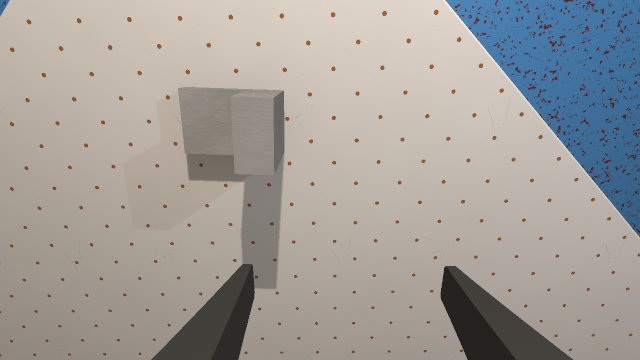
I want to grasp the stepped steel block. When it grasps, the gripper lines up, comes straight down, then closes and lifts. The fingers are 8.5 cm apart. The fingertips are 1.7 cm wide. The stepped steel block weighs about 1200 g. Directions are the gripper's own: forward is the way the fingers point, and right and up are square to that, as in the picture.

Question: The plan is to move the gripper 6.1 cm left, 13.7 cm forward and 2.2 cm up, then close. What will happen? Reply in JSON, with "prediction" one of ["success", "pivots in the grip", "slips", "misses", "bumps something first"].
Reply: {"prediction": "success"}

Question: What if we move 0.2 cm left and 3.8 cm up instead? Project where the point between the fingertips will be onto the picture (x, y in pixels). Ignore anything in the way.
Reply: (345, 202)

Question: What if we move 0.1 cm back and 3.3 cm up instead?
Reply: (350, 213)

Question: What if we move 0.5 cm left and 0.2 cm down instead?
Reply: (336, 283)

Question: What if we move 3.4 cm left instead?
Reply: (273, 279)

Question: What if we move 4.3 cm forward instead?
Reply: (342, 233)

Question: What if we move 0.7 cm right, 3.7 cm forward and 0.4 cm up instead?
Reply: (356, 233)

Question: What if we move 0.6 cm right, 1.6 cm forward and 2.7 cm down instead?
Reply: (356, 304)

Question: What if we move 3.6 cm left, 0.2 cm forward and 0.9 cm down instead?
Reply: (269, 294)
